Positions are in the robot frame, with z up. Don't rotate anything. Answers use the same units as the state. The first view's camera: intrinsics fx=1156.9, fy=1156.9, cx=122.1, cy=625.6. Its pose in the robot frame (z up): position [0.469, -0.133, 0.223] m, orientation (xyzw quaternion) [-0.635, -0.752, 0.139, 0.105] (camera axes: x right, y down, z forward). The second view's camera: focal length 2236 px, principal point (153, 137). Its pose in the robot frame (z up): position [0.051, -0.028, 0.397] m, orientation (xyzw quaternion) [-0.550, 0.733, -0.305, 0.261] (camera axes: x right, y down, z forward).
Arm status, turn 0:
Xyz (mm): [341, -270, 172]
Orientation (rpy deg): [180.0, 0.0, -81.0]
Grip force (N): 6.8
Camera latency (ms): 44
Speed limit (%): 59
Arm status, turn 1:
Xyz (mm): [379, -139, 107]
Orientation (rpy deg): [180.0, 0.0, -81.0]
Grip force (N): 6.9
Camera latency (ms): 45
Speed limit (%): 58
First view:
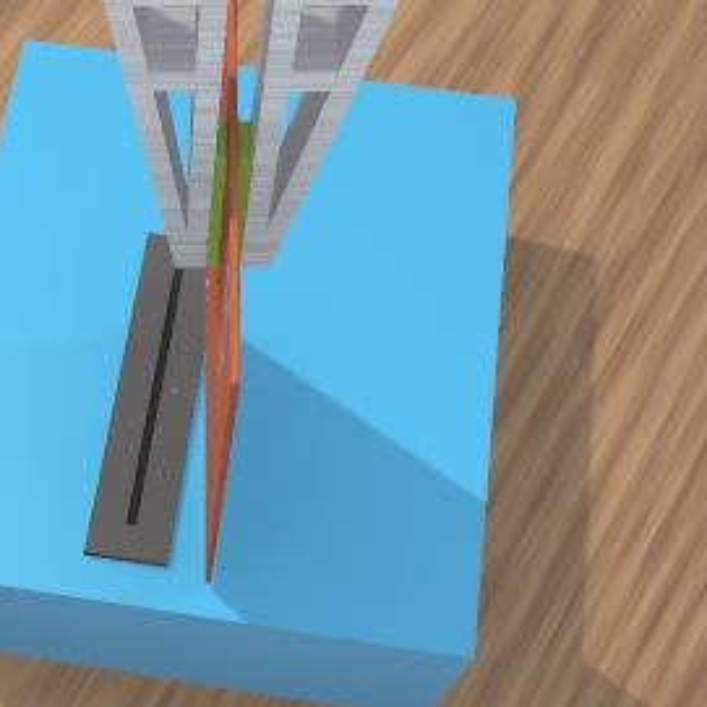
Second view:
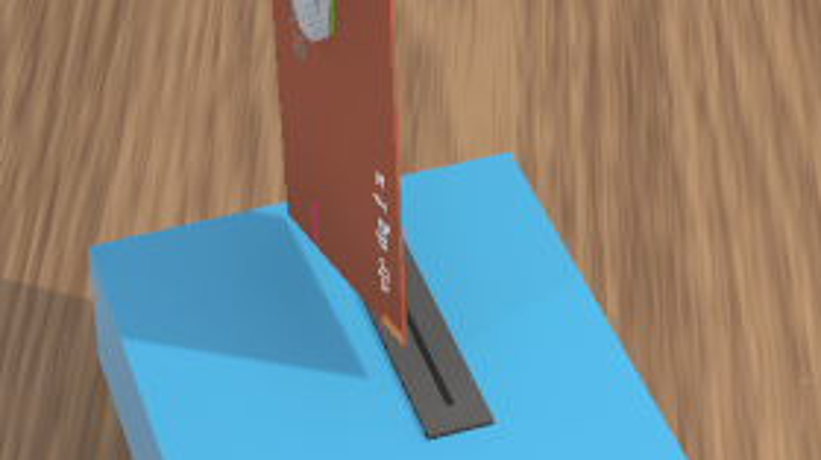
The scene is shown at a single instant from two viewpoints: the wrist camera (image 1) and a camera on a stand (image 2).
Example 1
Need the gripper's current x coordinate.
379 mm
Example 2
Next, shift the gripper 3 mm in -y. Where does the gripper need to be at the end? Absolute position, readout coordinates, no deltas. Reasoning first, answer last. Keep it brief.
Now at [379, -139, 107]
Move by [0, -3, 0]
x: 379 + 0 = 379
y: -139 - 3 = -142
z: 107 + 0 = 107
=> [379, -142, 107]
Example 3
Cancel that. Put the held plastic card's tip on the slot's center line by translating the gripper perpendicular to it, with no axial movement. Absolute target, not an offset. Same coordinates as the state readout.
[369, -150, 107]
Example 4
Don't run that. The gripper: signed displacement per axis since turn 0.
[38, 131, -65]
